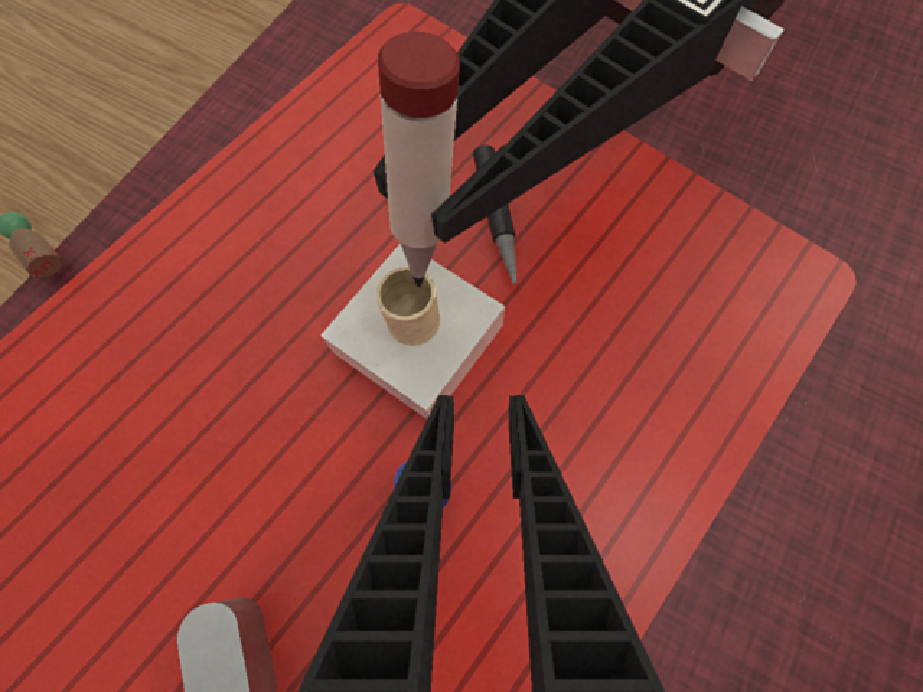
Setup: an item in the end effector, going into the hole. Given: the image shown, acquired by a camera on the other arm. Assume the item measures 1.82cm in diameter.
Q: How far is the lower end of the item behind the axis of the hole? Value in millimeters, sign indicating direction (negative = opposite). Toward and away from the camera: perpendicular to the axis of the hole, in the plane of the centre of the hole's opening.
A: 1.7
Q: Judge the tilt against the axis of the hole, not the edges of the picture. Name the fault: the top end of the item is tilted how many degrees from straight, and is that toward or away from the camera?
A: 3 degrees away from the camera
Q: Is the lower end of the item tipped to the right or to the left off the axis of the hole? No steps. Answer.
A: Left
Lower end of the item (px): [418, 285]
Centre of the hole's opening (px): [405, 292]
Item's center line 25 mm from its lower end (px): [418, 248]
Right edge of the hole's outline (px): [430, 286]
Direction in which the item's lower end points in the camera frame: [-0.10, 0.42, 0.90]
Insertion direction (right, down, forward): [0.00, 0.35, 0.94]
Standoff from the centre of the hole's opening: 0.3 mm
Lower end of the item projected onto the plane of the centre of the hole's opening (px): [418, 285]
